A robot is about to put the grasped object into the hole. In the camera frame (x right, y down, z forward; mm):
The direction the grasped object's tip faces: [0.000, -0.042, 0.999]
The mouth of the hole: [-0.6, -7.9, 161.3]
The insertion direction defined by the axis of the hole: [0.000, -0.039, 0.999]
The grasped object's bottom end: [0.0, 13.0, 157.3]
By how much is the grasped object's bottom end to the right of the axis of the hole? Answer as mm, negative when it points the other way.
0.6
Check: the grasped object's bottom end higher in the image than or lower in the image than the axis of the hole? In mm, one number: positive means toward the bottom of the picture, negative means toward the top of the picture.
20.7
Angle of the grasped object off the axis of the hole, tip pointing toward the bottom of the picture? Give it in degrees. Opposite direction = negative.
-0.2
